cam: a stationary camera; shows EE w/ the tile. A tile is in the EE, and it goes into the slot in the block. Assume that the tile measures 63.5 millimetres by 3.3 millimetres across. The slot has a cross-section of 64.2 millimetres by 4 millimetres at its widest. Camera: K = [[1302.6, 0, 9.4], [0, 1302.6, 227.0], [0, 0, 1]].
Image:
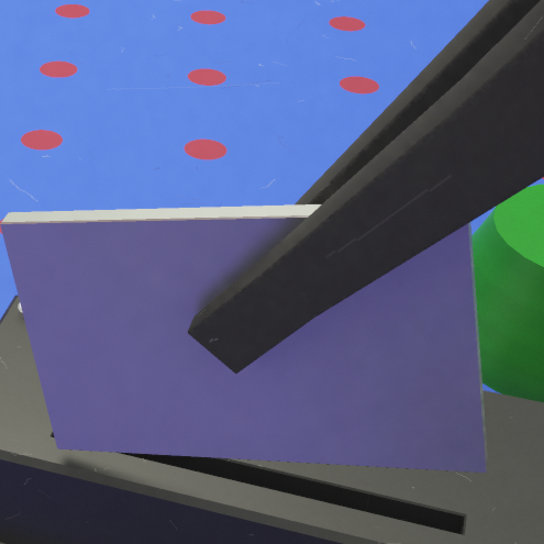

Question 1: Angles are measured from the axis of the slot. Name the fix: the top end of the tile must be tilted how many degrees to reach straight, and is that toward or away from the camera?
2.6 degrees toward the camera
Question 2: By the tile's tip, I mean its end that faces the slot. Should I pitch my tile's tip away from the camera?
Yes.
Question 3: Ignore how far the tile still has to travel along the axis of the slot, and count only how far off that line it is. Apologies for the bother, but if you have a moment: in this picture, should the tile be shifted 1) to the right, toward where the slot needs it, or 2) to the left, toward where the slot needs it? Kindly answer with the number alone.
2
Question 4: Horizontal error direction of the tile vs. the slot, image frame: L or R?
R
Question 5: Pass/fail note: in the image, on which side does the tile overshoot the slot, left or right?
Right
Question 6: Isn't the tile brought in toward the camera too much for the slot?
Yes
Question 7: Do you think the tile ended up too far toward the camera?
Yes
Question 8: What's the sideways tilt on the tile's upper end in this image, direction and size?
Left, 13.2°
